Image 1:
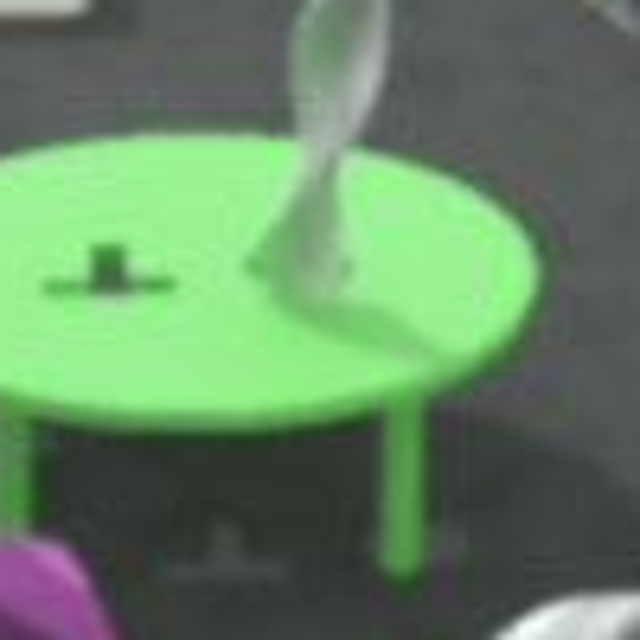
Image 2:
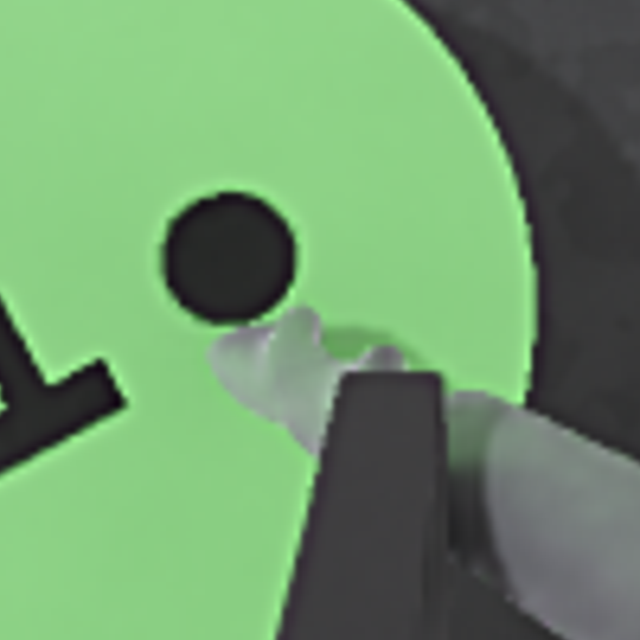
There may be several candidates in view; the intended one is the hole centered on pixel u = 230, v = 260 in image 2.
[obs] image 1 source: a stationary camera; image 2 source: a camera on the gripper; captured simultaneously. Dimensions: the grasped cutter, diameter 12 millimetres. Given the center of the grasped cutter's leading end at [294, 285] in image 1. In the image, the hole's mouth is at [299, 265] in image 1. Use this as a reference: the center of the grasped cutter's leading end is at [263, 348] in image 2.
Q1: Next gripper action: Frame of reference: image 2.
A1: Swing the grasped cutter's rear end 10° left, pivoting on its leading end. Shift the grasped cutter 3.2 mm left and 8.9 mm up in the image. Then guide it straight in.
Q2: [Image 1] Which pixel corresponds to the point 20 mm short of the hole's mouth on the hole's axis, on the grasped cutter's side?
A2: [300, 122]
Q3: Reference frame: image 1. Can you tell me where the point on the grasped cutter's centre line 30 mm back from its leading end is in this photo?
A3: [334, 74]
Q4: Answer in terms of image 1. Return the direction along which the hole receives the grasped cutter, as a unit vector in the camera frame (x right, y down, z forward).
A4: [-0.03, 0.90, 0.44]
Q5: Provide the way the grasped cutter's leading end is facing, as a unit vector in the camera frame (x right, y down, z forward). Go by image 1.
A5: [-0.19, 0.86, 0.47]
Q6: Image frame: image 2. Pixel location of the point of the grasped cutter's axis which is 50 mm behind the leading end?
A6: [397, 428]
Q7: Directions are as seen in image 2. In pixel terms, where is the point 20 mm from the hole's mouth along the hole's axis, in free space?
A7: [238, 286]
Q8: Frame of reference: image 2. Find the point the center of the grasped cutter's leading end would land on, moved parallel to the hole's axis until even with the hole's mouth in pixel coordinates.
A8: [262, 346]
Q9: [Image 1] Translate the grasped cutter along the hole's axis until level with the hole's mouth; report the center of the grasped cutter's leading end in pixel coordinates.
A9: [294, 295]
